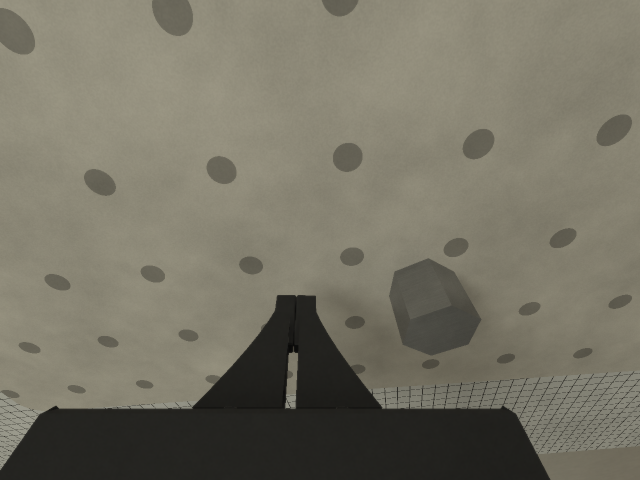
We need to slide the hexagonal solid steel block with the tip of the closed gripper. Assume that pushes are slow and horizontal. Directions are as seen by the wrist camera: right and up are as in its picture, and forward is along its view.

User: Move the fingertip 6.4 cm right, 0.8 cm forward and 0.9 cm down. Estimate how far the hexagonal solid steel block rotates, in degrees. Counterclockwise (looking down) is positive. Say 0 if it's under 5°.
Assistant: 0

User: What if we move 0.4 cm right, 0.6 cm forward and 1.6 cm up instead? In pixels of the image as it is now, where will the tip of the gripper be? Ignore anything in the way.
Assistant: (304, 266)

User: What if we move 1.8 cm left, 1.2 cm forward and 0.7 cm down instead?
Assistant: (266, 306)

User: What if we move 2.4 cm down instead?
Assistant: (296, 344)

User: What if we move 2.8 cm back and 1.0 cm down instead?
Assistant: (291, 335)

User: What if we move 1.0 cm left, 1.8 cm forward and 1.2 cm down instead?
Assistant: (282, 314)
